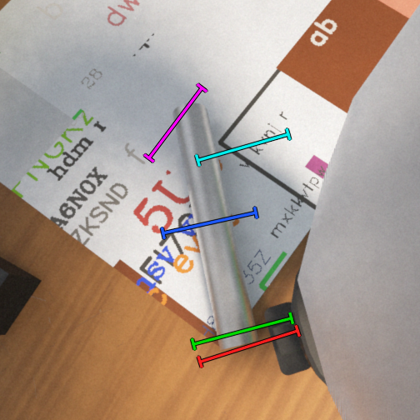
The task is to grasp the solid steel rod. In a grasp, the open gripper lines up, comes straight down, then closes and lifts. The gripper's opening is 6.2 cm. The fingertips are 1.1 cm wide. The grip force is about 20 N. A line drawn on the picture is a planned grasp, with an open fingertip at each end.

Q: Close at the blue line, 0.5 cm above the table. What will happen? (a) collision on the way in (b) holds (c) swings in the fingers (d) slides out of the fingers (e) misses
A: b
